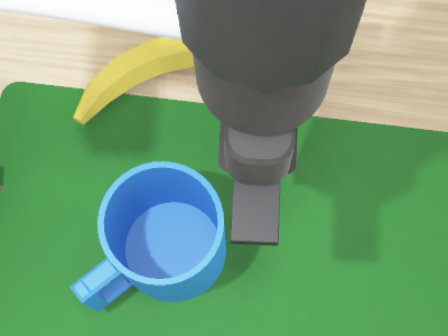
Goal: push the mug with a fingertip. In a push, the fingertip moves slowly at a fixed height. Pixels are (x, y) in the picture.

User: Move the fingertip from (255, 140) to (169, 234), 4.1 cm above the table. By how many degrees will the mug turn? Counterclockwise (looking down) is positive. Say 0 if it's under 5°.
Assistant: 0
